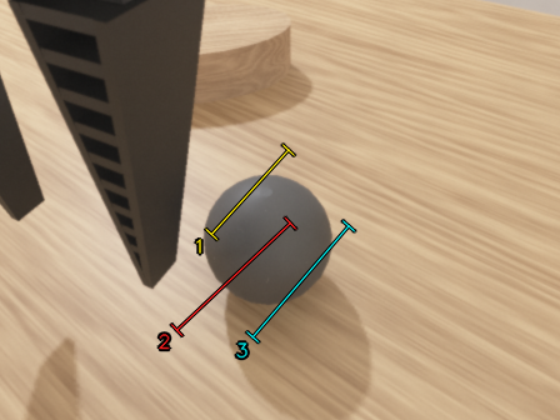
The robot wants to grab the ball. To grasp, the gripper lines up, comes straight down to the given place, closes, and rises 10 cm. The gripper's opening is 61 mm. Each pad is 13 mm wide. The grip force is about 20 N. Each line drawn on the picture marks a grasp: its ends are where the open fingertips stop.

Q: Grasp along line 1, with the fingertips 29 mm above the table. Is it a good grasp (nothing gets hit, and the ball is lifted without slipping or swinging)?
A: No.
